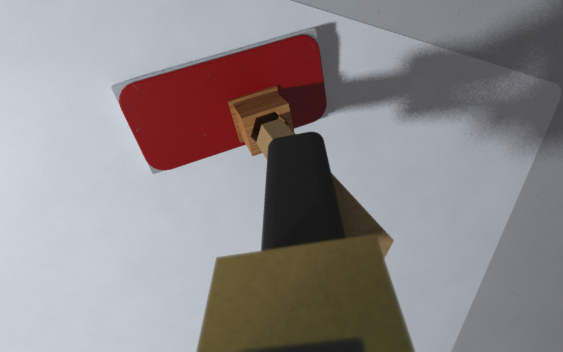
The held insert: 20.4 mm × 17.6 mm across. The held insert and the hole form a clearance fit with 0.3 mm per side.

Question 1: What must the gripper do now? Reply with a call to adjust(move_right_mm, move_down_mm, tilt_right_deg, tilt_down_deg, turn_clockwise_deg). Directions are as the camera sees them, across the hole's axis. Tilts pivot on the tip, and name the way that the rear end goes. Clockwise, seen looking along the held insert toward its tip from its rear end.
adjust(0.2, -0.1, 0, 0, 0)
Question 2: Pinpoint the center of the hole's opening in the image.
(270, 130)
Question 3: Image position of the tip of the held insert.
(274, 136)
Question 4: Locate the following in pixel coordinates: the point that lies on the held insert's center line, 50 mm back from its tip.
(310, 183)
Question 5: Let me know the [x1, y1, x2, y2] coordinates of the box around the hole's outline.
[252, 112, 287, 147]
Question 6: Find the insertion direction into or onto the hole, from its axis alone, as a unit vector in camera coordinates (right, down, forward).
[-0.31, -0.47, 0.83]
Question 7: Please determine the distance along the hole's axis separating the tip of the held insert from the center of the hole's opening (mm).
8.7 mm
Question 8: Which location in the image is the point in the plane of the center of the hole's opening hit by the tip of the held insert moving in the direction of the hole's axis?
(269, 130)
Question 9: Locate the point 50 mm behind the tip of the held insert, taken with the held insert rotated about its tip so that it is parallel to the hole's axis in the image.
(310, 183)
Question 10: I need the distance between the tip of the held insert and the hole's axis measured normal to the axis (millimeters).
0.2 mm
